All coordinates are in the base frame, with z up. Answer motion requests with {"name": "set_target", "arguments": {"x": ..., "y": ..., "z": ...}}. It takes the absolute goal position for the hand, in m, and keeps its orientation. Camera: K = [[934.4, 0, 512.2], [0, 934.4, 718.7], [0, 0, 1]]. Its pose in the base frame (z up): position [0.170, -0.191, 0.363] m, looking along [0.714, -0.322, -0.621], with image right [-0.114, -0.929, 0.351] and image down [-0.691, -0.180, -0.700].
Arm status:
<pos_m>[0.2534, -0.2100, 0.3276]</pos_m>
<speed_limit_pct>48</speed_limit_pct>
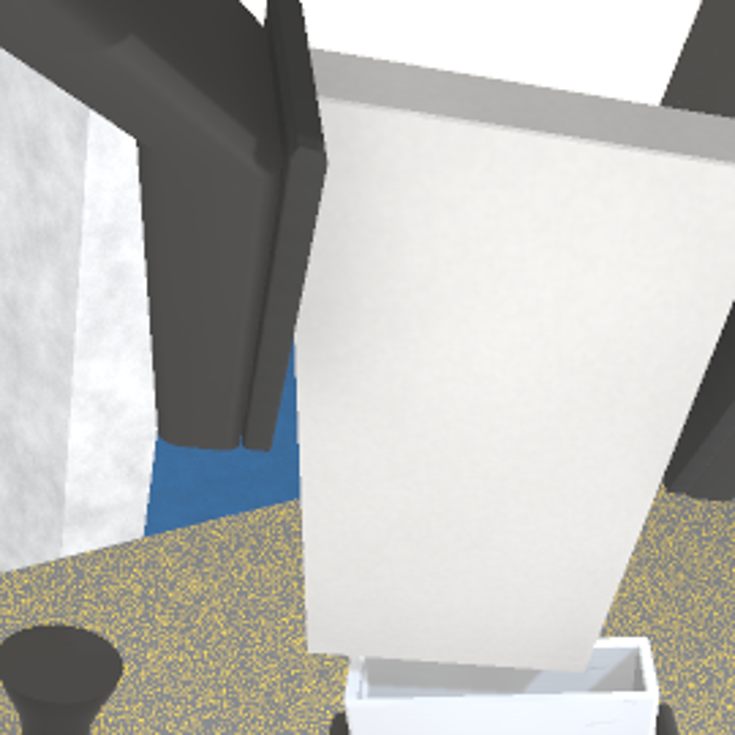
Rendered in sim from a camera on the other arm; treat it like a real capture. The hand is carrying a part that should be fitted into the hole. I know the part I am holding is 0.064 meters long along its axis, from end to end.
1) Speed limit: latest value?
48%

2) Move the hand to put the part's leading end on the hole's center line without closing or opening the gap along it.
{"name": "set_target", "arguments": {"x": 0.2525, "y": -0.2161, "z": 0.3300}}
